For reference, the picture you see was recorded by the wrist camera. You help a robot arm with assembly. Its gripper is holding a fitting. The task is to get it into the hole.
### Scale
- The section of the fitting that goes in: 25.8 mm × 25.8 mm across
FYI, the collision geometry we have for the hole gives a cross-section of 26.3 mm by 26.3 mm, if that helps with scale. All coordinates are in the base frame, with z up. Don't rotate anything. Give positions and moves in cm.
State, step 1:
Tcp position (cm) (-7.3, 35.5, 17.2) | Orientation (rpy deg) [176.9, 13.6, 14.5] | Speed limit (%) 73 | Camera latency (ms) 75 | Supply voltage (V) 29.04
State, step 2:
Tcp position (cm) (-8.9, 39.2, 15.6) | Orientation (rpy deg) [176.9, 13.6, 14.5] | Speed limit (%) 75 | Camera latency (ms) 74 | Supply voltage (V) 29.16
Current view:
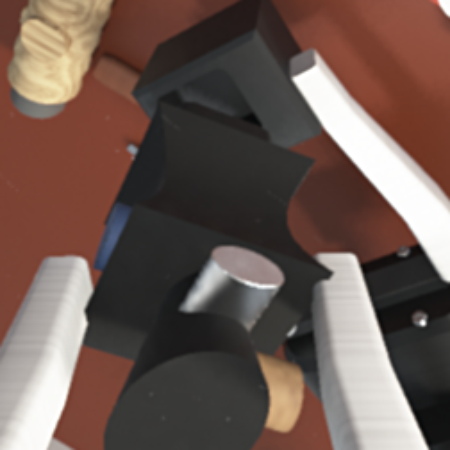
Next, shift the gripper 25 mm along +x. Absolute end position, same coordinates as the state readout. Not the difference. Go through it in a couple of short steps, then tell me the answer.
Now at (-8.9, 39.2, 15.6)
Move by (2.5, 0.0, 0.0)
x: -8.9 + 2.5 = -6.4
y: 39.2 + 0.0 = 39.2
z: 15.6 + 0.0 = 15.6
Answer: (-6.4, 39.2, 15.6)

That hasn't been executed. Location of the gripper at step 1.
(-7.3, 35.5, 17.2)
